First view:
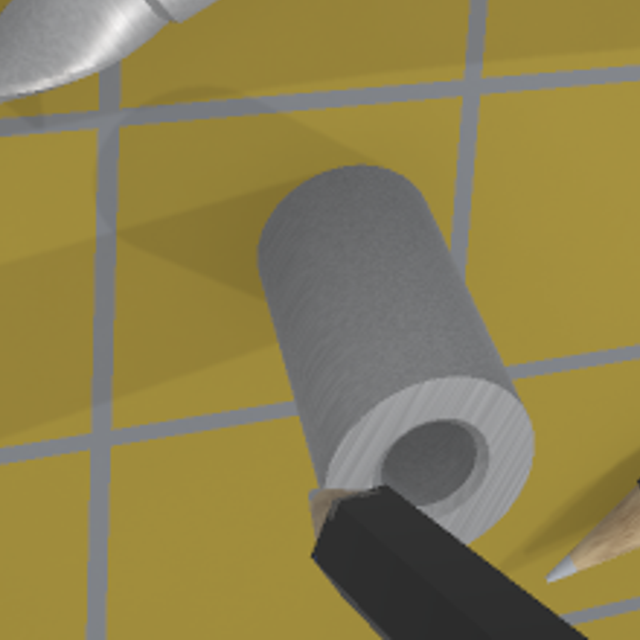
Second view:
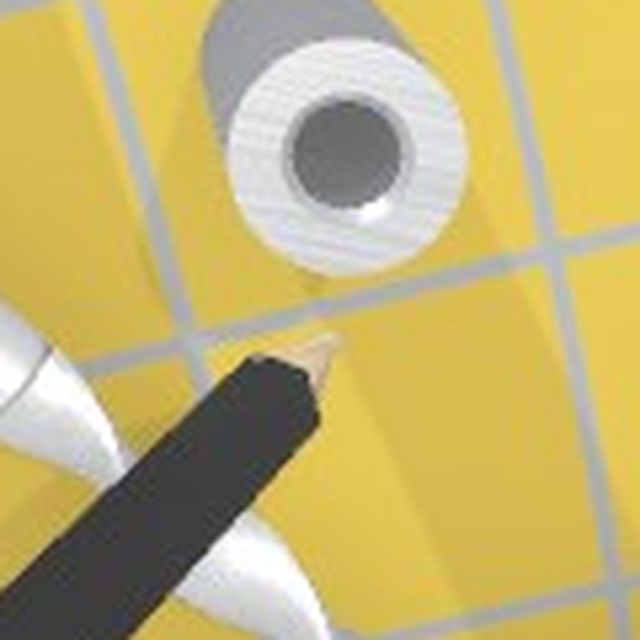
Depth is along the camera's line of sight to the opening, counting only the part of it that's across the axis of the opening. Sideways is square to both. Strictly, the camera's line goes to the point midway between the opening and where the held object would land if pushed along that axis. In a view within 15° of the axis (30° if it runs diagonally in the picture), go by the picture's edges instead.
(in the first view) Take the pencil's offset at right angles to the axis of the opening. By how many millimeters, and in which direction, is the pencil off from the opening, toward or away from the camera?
8.6 mm toward the camera

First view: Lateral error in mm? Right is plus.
-10.2 mm

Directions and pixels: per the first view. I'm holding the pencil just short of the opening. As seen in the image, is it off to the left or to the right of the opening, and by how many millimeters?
To the left, 10.2 mm

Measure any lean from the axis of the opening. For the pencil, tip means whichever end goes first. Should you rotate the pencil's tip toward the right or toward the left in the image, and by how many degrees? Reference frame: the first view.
Toward the right, 11°

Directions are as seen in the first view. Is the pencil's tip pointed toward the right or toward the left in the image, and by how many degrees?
Toward the left, 11°

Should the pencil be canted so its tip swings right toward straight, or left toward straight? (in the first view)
Right

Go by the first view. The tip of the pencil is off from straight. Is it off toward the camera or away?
away

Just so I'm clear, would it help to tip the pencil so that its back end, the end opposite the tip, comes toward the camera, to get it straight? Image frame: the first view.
No
